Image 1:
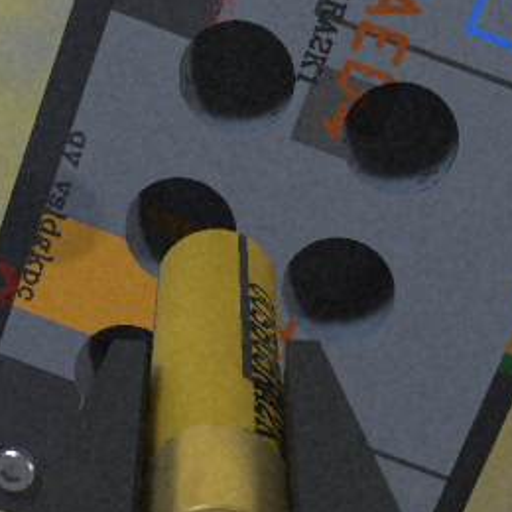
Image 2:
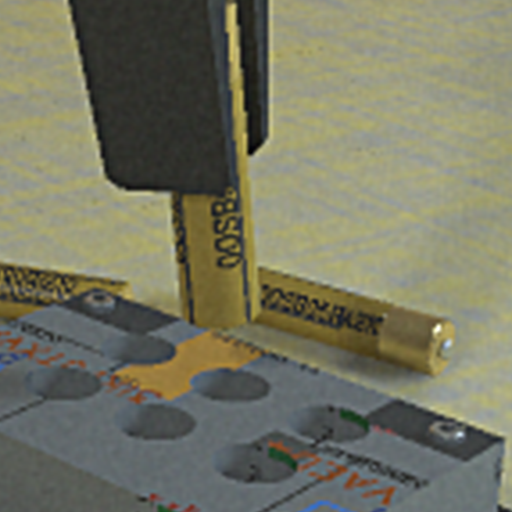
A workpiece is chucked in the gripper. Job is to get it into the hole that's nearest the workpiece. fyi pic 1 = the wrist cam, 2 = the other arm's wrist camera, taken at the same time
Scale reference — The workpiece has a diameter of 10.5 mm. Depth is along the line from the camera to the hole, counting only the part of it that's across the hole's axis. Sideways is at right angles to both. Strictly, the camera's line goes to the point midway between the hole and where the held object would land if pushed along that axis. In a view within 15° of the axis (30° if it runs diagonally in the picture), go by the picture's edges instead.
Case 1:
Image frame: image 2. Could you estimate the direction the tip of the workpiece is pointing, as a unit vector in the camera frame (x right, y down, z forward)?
[0.15, 0.90, 0.40]

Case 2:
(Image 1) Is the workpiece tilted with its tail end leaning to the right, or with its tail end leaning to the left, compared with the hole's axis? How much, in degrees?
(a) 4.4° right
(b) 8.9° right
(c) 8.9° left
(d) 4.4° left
b

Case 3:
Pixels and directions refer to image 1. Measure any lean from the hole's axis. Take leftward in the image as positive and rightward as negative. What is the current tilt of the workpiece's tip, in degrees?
8.9°

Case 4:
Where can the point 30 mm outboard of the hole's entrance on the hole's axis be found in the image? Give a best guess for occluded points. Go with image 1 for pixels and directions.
[124, 346]

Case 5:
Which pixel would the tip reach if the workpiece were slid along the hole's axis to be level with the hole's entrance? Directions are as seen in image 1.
[232, 237]

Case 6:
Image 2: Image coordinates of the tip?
[220, 313]

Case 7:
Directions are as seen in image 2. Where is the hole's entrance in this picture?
[229, 385]

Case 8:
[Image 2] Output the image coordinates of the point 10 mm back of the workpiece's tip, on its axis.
[214, 245]

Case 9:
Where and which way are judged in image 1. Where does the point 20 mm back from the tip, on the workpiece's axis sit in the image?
[216, 391]

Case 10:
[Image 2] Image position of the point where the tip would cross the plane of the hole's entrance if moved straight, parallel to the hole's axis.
[215, 399]

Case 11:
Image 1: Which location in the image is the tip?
[216, 281]

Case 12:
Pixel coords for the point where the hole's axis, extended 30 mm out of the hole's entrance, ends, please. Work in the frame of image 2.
[243, 178]

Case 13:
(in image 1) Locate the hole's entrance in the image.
[180, 231]

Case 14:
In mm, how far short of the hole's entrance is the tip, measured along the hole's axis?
13 mm

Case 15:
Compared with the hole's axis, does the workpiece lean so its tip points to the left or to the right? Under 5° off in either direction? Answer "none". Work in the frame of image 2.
Right

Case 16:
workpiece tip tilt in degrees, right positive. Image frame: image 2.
7.7

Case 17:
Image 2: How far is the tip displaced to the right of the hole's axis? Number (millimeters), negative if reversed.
-2

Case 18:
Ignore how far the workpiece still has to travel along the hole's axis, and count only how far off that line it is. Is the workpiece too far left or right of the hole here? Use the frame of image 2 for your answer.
left

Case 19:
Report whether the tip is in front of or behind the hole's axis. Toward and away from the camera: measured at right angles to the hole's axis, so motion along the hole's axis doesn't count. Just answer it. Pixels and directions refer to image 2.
In front
